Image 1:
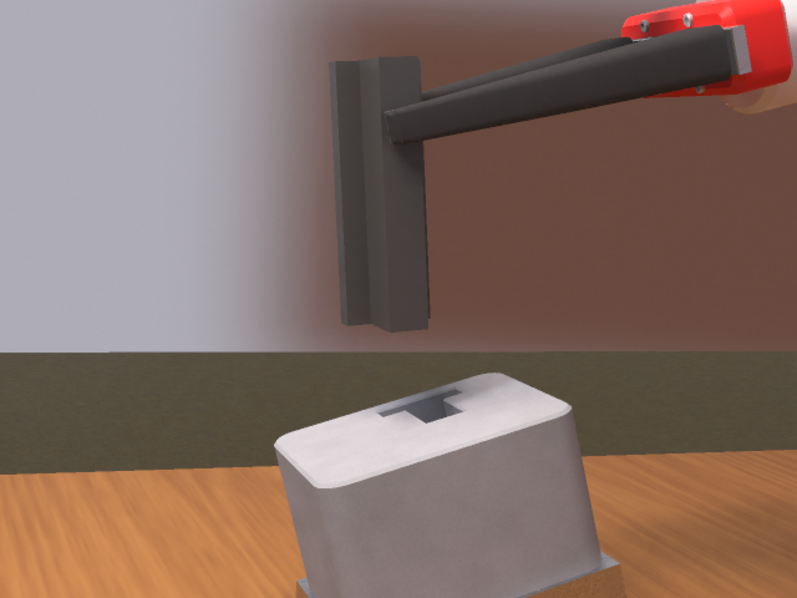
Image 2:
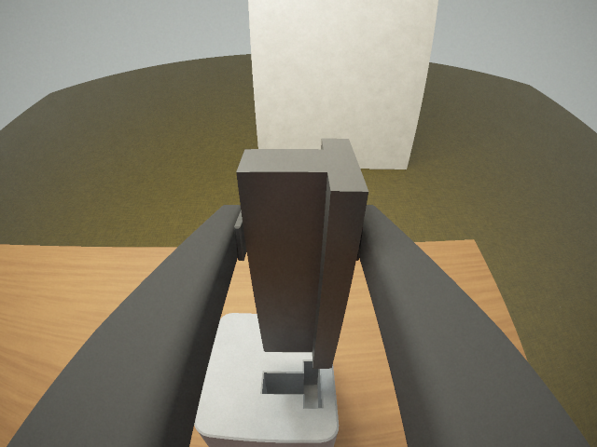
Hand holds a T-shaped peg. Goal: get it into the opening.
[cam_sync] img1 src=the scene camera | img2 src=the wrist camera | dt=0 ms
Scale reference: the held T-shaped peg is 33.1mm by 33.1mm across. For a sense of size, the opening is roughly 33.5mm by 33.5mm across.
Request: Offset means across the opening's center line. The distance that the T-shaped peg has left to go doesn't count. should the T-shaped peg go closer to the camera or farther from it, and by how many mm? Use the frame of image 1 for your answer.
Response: closer to the camera, 2 mm
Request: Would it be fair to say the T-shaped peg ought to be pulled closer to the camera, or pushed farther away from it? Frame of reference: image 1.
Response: pulled
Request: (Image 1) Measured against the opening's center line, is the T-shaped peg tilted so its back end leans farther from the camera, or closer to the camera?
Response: farther
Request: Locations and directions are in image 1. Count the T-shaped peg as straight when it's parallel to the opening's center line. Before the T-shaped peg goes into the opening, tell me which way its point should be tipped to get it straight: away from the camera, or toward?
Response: Away
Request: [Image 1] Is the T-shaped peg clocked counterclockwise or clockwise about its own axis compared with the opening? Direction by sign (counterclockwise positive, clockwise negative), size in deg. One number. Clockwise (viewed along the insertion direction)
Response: 0
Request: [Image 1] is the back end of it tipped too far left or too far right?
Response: right
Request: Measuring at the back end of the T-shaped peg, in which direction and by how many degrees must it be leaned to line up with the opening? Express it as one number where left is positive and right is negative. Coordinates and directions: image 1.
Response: +10°
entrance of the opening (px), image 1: (430, 407)
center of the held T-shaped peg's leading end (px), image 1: (395, 324)
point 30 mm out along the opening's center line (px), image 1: (414, 332)
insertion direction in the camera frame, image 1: [0.21, 0.96, 0.19]
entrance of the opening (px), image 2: (291, 382)
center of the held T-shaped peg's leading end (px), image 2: (297, 339)
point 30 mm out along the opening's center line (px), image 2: (290, 352)
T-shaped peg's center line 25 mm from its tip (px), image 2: (297, 312)
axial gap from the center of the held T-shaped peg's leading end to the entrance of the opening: 34 mm
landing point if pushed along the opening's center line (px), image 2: (297, 375)
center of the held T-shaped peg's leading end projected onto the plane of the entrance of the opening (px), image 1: (414, 410)
